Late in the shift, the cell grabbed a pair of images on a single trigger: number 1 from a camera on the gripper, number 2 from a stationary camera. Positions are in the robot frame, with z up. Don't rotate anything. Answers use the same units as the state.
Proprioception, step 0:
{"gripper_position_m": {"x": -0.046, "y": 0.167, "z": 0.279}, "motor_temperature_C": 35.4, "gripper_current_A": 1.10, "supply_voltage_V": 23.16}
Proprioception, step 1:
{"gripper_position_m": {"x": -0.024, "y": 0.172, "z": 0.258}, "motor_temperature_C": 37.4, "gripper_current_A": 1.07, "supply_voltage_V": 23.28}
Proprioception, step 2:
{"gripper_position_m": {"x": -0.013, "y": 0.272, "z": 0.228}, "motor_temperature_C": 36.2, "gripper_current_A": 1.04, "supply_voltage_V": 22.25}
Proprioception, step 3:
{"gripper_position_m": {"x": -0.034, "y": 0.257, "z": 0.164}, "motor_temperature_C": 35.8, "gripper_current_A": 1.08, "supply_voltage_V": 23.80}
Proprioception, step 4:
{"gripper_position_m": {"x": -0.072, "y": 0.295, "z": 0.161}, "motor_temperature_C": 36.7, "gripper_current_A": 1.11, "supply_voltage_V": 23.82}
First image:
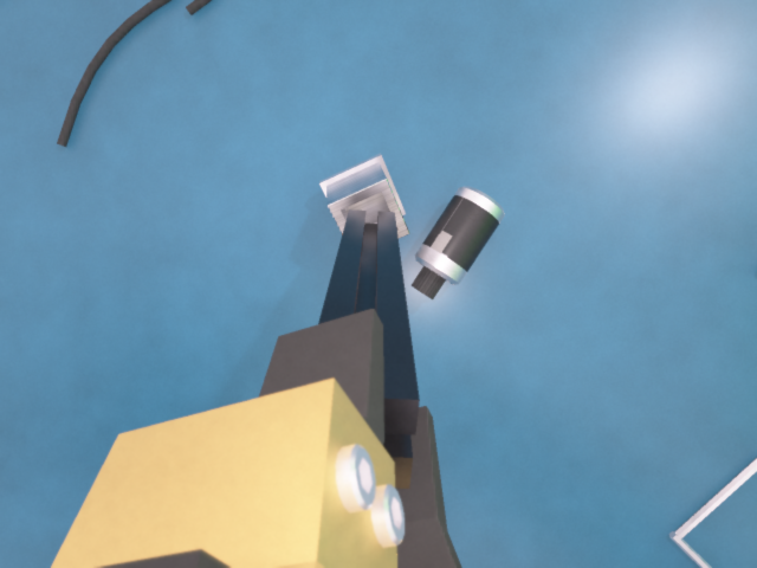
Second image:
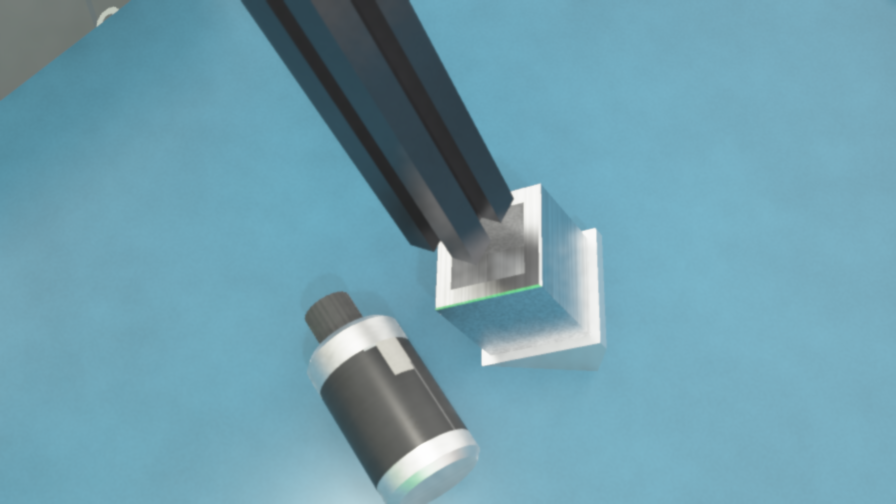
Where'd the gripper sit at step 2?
{"x": -0.013, "y": 0.272, "z": 0.228}
